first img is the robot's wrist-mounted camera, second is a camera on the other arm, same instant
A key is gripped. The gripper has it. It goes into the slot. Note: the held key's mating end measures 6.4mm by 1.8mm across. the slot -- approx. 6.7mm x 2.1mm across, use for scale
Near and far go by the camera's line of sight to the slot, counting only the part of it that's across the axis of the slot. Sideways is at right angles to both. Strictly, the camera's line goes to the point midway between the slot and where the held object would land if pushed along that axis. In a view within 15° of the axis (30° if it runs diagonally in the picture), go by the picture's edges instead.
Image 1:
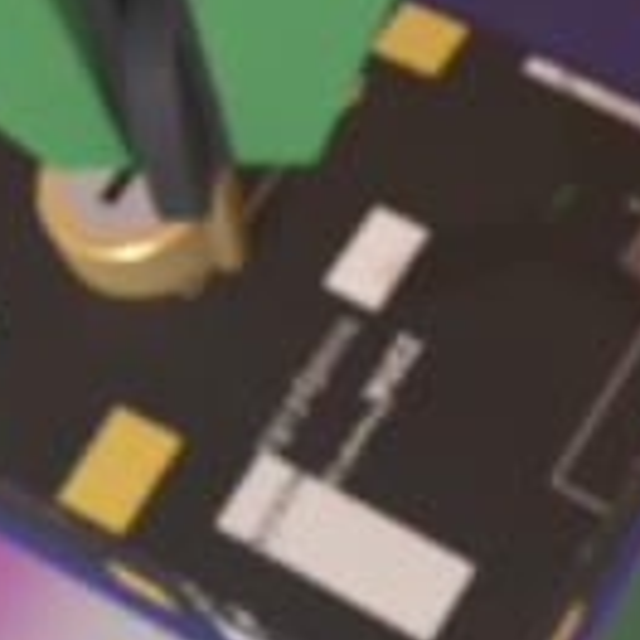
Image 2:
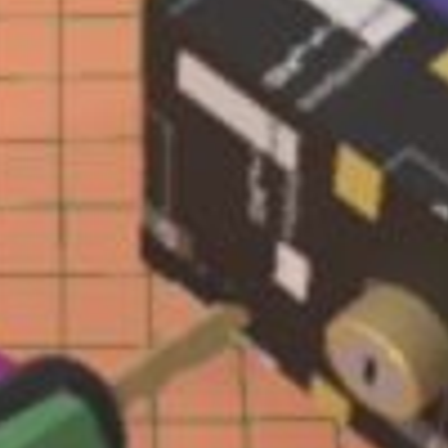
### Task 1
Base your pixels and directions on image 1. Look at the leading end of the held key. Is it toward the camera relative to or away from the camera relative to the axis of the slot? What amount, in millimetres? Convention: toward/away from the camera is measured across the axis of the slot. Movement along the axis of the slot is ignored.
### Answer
toward, 16.7 mm
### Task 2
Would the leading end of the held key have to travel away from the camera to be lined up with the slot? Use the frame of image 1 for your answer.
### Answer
yes
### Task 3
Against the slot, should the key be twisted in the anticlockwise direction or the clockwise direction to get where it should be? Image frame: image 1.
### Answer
clockwise
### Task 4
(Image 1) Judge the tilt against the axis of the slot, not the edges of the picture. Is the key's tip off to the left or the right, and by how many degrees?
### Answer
The left, 3.4°
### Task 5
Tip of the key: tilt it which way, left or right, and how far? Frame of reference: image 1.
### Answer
3.4° to the right
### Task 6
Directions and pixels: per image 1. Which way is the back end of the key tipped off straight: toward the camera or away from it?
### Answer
The back end is tipped toward the camera.
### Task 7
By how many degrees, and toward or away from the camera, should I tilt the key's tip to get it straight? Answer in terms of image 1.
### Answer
4.3 degrees, toward the camera.
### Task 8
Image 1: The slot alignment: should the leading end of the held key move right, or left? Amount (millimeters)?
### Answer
left, 6.1 mm
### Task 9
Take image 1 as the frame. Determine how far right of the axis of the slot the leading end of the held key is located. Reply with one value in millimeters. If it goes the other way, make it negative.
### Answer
6.1
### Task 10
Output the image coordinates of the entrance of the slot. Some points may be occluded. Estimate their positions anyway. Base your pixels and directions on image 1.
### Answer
x=124, y=176
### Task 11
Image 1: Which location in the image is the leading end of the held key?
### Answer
x=233, y=248
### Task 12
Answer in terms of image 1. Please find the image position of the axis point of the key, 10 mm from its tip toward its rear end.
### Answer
x=221, y=197
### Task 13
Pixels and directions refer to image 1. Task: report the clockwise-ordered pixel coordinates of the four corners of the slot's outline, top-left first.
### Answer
x=135, y=145, x=153, y=152, x=114, y=207, x=96, y=199
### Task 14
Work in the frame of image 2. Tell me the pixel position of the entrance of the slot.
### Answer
x=370, y=371
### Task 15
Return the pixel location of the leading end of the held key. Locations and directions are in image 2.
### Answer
x=243, y=313
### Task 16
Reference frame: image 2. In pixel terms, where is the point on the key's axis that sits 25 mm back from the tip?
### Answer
x=106, y=407
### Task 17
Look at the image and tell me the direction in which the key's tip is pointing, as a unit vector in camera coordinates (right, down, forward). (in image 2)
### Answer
[0.79, -0.51, 0.35]
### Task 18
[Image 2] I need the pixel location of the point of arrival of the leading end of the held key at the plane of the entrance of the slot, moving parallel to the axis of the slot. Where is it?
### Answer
x=282, y=281
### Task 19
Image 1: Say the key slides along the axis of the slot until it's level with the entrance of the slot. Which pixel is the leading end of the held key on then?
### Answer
x=249, y=287
